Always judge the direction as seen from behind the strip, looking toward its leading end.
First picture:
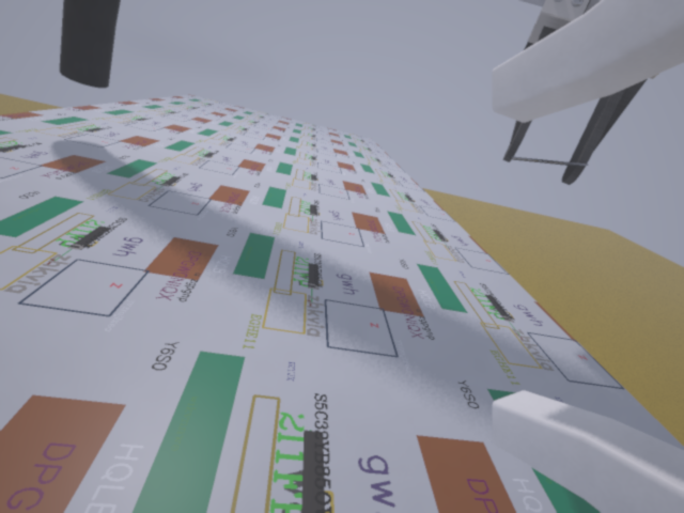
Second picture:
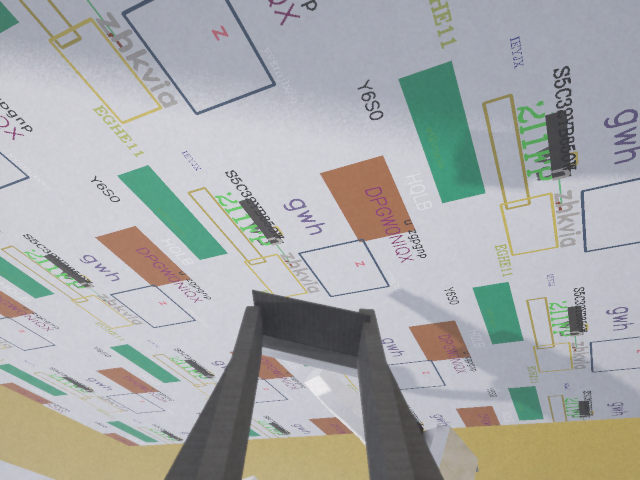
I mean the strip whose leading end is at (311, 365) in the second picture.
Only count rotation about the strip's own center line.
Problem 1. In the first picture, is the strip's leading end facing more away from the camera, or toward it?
Toward
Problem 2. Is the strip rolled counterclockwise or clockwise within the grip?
Clockwise
